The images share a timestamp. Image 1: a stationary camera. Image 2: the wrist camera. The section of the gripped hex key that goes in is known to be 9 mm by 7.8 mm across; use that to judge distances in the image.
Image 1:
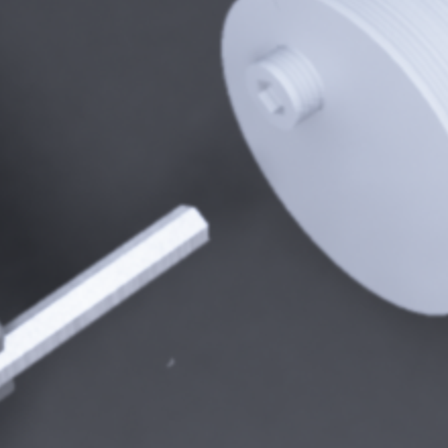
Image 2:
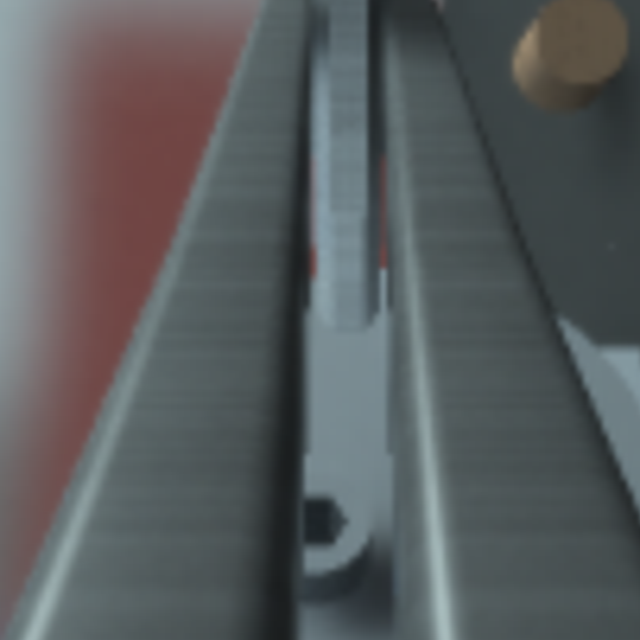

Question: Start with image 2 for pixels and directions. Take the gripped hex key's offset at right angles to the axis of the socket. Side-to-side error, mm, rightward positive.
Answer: 5.1 mm
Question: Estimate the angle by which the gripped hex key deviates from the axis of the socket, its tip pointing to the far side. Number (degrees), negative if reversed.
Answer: 0
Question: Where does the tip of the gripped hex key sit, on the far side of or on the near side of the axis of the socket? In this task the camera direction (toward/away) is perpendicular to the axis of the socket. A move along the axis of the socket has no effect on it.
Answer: far side
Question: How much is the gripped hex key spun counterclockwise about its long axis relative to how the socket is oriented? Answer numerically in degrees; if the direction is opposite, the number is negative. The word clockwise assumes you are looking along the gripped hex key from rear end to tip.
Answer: 2
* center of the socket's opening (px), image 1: (270,97)
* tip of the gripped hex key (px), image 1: (197,221)
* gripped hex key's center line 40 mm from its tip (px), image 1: (42,328)
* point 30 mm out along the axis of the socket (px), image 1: (163,169)
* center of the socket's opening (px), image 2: (315,521)
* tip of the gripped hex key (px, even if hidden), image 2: (348,313)
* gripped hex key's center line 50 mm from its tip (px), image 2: (348,39)
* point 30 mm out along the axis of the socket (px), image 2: (312,394)
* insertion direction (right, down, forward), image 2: [0.00, 0.78, 0.63]
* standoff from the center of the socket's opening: 32.0 mm
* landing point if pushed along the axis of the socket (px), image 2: (348,449)
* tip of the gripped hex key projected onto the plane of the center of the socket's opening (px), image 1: (310,142)
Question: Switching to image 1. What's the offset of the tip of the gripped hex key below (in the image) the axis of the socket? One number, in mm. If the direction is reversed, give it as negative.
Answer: 12.9
